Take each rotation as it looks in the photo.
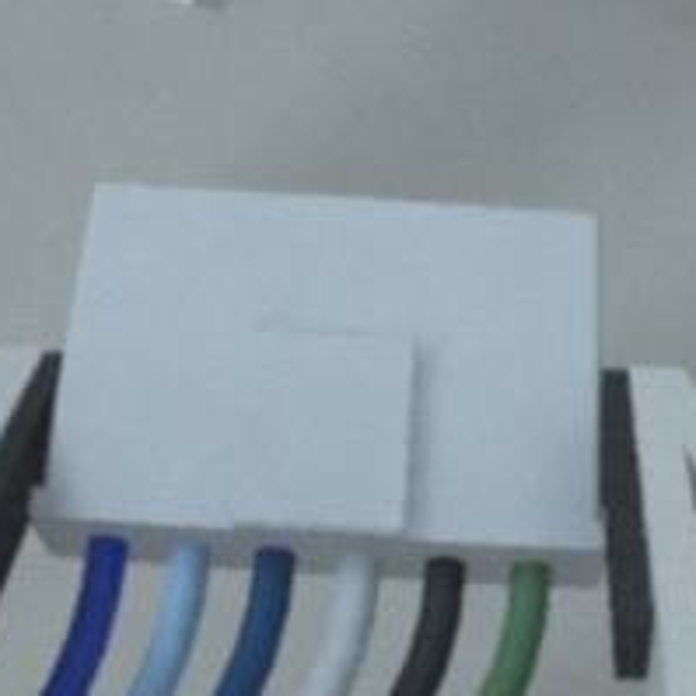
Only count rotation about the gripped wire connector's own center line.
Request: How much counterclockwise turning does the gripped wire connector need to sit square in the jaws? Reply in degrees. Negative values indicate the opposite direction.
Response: +4
